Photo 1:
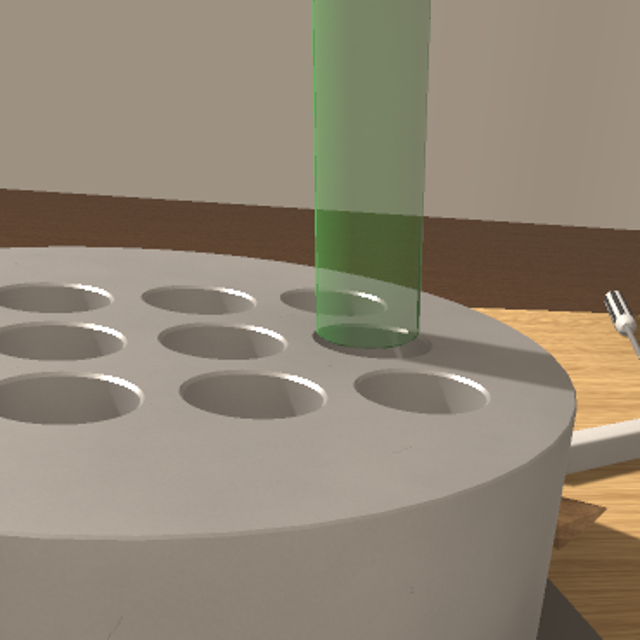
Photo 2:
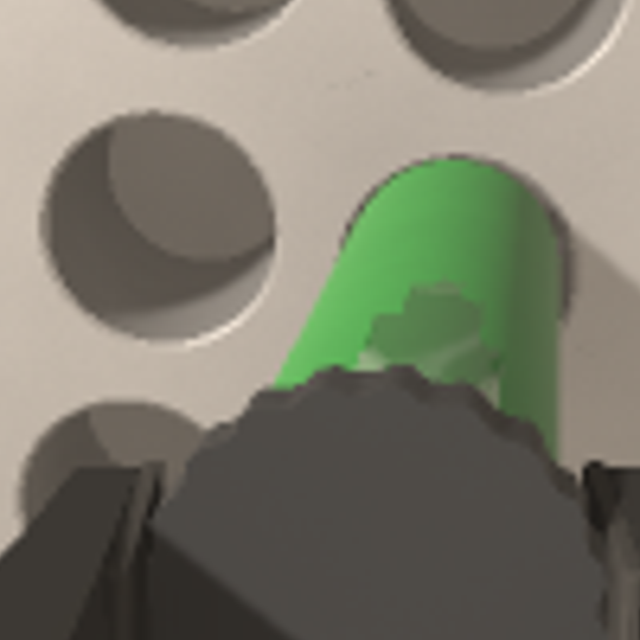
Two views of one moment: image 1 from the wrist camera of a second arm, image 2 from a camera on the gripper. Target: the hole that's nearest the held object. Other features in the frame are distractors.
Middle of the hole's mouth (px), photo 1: (372, 340)
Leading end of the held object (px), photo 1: (368, 334)
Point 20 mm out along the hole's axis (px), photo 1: (378, 268)
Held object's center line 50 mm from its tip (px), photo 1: (369, 146)
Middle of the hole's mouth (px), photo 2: (457, 275)
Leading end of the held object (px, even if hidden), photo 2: (453, 262)
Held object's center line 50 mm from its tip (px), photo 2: (428, 368)
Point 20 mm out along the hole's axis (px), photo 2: (460, 313)
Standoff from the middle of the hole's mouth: 1.1 mm
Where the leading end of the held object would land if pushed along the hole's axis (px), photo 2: (453, 260)
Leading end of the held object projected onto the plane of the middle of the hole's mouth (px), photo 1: (367, 338)
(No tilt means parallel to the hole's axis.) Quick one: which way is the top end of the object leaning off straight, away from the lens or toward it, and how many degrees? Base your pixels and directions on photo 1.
Toward the lens, 1.8°
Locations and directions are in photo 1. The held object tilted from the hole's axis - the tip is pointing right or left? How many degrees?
Right, 3.7°
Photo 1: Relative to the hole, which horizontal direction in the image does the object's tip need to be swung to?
Left
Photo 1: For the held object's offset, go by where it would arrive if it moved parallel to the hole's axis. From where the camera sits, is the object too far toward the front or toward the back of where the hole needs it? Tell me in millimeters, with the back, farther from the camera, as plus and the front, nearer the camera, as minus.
+1.6 mm
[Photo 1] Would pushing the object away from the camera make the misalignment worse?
Yes
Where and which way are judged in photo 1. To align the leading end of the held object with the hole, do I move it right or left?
Right
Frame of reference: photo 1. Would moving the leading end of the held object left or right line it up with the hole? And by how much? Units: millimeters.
Right, 1.5 mm
